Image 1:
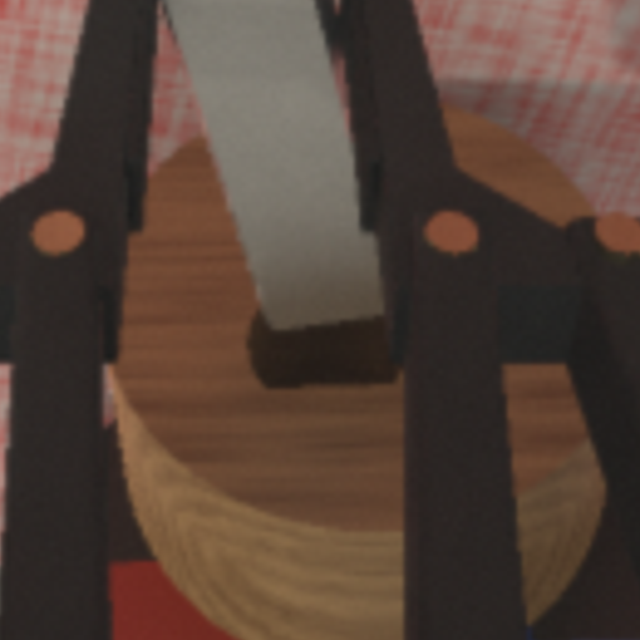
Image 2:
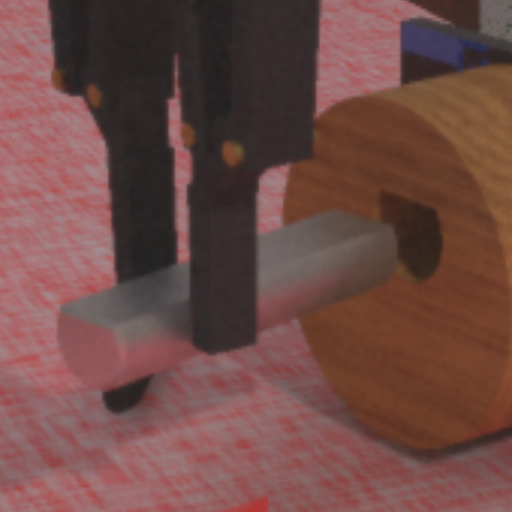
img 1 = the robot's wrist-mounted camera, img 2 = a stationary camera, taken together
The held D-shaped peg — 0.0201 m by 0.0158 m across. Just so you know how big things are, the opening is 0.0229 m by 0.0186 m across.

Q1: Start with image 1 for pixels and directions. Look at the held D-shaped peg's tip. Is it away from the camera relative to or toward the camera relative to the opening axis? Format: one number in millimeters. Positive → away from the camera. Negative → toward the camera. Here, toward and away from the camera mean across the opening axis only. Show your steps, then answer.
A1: Image 1: tip at (333, 292), opening at (326, 341)
Image 2: tip at (365, 241), opening at (407, 230)
Let g be the gap along the axis, d the offset away from image 1's camera, and s the offset to the right in image 1
s ≈ 1.1 mm
In image 1 it looks 6.4 mm out along the axis: 0.59 g + 0.81 d = 6.4
In image 2 it looks -0.1 mm across the axis (down is positive): 0.9 d - 0.43 s = -0.1
Solving: g = 10.3 mm, d = 0.4 mm
Final answer: 0.4
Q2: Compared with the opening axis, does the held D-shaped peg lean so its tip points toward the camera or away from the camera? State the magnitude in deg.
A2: 1° away
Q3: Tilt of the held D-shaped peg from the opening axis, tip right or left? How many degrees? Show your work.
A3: Tip at (333, 292)
50 mm back along its center line: (256, 26)
If it were straight, that would be at (325, 18)
The difference has a component of 69.4 px left
At about 8.34 px/mm, that's 69.4 / 8.34 = 8.3 mm
Its back end leans asin(8.3 / 50) = 10° that way, so its tip points right
Final answer: 10° right
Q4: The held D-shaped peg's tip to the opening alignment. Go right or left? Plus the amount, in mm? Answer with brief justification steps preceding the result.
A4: Tip at (333, 292), opening at (326, 341)
Gap along the axis ≈ 10.3 mm
Pushed straight in, it lands at (334, 339)
Its miss has a component of 8.0 px right
Scale that way ≈ 6.99 px/mm
Offset = 8.0 / 6.99 = 1.1 mm
Final answer: 1.1 mm left
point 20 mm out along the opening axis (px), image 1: (323, 247)
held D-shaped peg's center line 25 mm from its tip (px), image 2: (284, 271)
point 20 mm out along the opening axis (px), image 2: (332, 250)
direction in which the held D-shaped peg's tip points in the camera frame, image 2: [0.75, -0.29, 0.59]
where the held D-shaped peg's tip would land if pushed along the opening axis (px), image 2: (404, 231)
